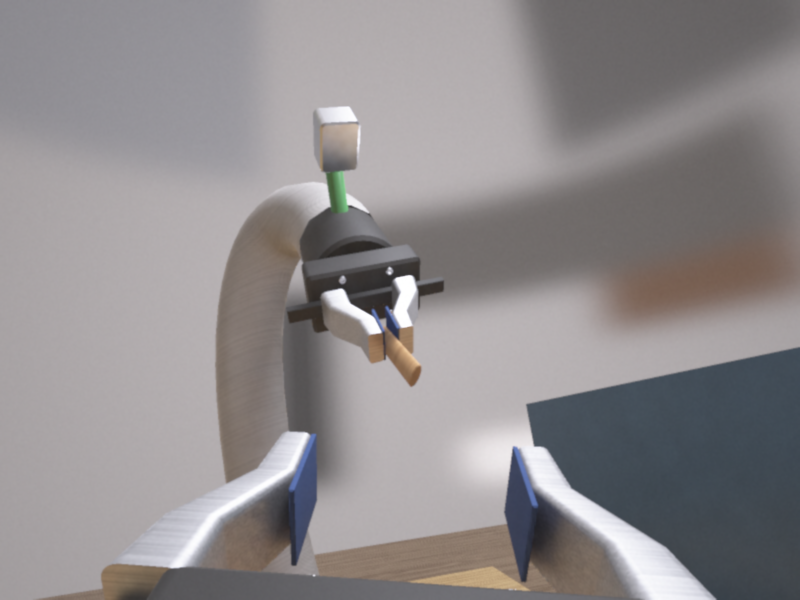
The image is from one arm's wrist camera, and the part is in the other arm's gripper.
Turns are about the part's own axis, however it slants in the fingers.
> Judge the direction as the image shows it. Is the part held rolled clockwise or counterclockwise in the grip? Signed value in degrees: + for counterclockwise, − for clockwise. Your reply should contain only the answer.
-30.0
